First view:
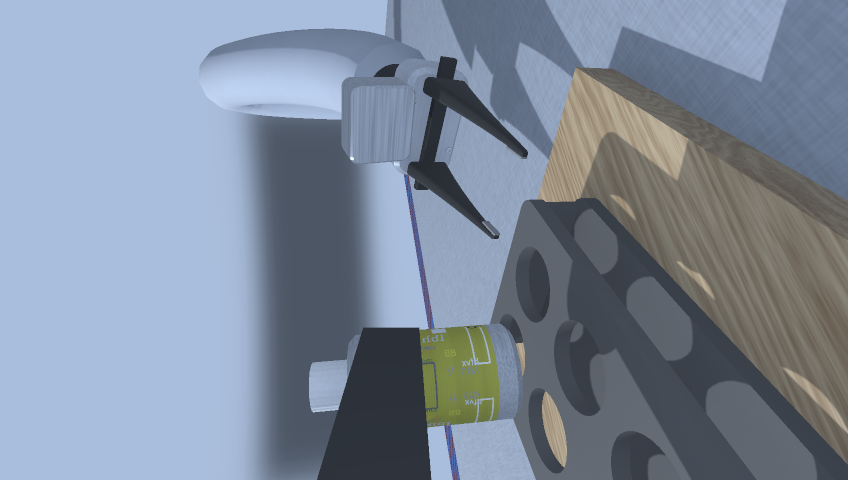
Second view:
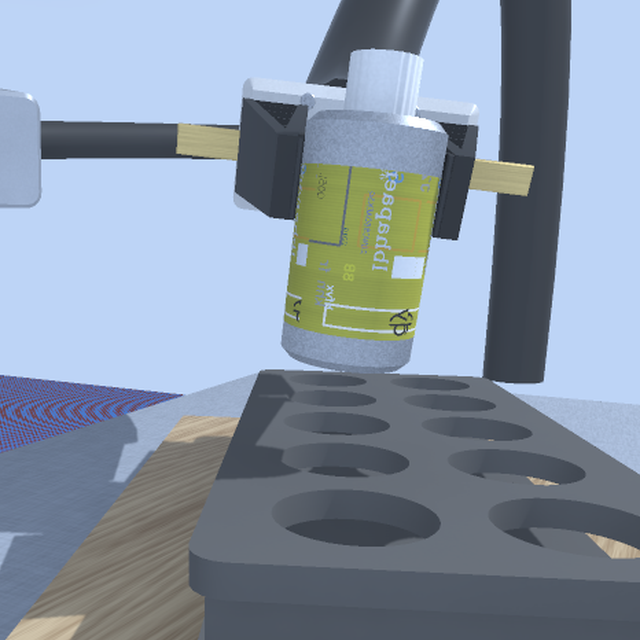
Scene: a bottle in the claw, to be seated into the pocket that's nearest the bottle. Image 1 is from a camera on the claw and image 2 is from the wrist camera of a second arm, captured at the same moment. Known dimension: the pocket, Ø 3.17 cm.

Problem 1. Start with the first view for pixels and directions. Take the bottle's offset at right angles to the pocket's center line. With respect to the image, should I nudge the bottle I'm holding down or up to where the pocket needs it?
down
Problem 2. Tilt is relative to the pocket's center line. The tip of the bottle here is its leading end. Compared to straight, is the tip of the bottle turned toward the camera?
Yes
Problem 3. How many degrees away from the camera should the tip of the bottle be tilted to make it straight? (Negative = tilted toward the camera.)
7°
